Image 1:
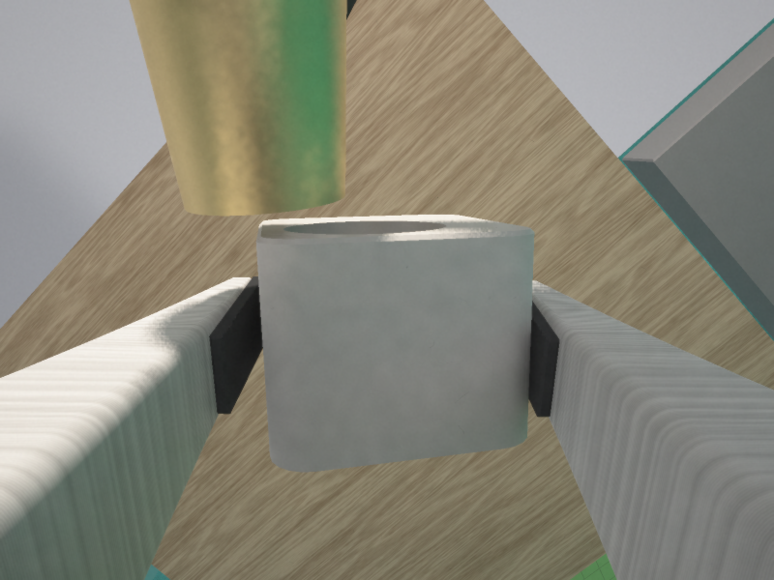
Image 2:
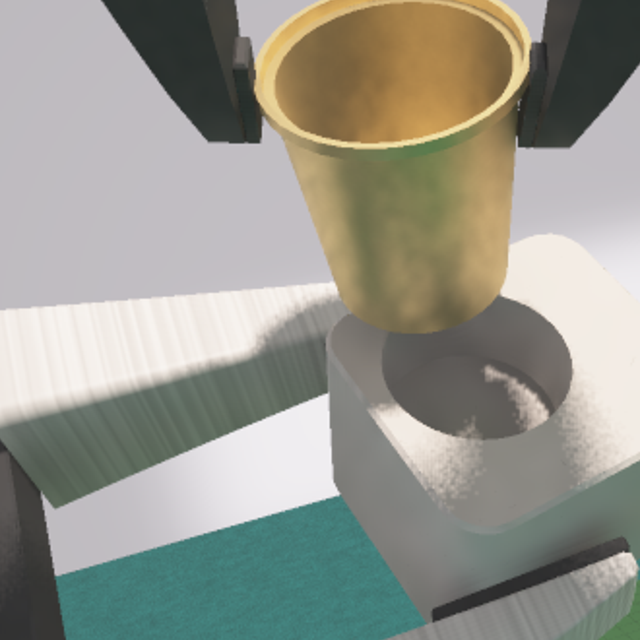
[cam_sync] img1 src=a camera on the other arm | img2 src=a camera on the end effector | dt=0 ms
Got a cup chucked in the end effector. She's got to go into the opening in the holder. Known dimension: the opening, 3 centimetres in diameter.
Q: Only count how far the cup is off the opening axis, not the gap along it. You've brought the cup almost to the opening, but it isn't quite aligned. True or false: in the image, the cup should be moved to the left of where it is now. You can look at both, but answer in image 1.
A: False
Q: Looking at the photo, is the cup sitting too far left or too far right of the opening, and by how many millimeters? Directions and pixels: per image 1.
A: Too far left, 17.6 mm
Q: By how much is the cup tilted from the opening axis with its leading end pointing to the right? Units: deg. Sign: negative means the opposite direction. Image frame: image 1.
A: 3
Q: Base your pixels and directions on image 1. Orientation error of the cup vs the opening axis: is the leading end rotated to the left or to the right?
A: Right
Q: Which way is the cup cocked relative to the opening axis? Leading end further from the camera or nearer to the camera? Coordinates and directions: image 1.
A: Further
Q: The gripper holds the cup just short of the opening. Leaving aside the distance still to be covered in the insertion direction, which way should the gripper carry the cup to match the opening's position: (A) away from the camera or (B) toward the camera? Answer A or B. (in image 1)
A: A
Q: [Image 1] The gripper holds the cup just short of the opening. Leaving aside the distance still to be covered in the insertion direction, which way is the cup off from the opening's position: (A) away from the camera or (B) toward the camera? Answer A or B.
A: B
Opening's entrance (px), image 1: (365, 226)
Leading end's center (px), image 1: (267, 200)
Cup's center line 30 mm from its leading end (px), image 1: (243, 14)
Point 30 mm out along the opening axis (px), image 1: (361, 54)
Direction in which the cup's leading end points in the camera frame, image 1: [0.05, 0.95, 0.32]
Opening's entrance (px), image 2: (476, 361)
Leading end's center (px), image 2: (421, 268)
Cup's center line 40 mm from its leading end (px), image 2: (391, 59)
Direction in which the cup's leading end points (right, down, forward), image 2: [0.11, 0.64, 0.76]
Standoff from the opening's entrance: 5.2 mm
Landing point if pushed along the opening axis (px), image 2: (420, 290)
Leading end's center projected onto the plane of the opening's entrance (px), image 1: (268, 229)
